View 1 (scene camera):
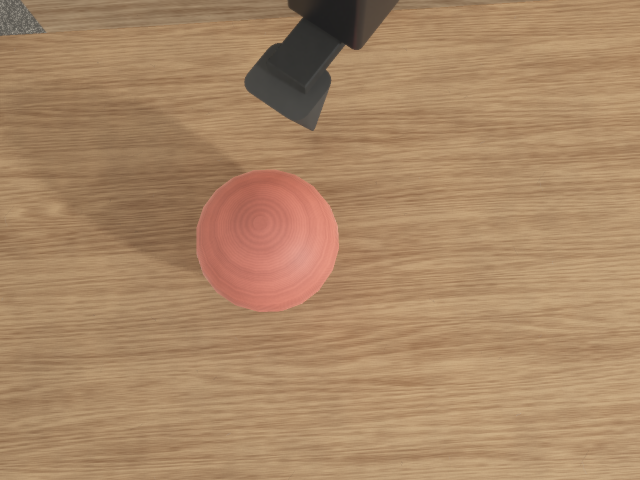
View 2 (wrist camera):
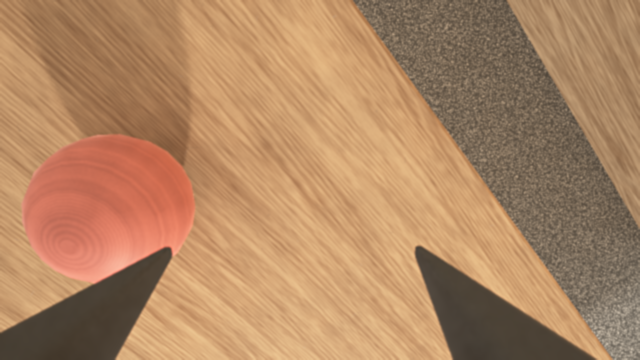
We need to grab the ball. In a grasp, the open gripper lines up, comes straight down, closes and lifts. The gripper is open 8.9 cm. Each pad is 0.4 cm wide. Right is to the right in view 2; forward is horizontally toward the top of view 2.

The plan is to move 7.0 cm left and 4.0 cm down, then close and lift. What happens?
A finger hits the ball on the way in.

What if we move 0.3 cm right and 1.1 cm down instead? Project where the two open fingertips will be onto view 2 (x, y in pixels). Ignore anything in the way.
[189, 236] and [414, 235]

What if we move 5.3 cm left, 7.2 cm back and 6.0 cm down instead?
[141, 298] and [289, 298]

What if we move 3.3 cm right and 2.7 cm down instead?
[272, 217] and [475, 216]
